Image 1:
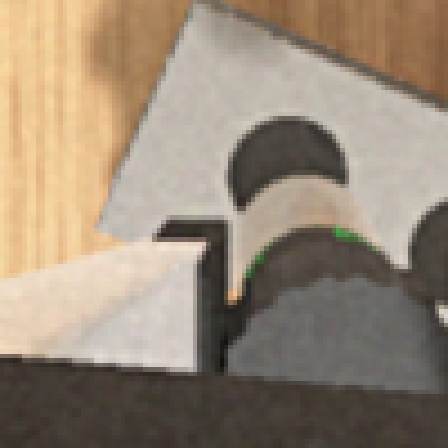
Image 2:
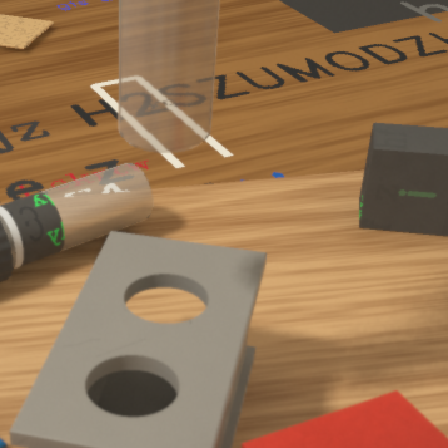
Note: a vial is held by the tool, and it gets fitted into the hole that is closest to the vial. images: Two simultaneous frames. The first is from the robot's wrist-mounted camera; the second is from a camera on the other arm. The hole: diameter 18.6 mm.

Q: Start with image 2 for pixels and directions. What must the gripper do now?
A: Shift the vial 2 mm right and 1 mm farther from the camera. Then slide it straight in.
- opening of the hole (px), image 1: (288, 176)
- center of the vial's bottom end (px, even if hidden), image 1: (303, 243)
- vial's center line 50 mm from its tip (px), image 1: (332, 356)
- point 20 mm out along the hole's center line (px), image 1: (294, 201)
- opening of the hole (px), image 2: (166, 297)
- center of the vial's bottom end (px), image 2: (164, 133)
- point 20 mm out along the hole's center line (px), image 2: (169, 218)
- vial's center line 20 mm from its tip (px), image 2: (168, 30)
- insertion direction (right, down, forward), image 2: [0.02, 0.77, 0.64]
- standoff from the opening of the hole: 39 mm
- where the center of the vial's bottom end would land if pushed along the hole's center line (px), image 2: (158, 299)
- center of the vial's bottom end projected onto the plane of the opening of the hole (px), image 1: (289, 188)
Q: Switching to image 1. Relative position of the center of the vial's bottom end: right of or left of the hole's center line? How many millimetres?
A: 0 mm
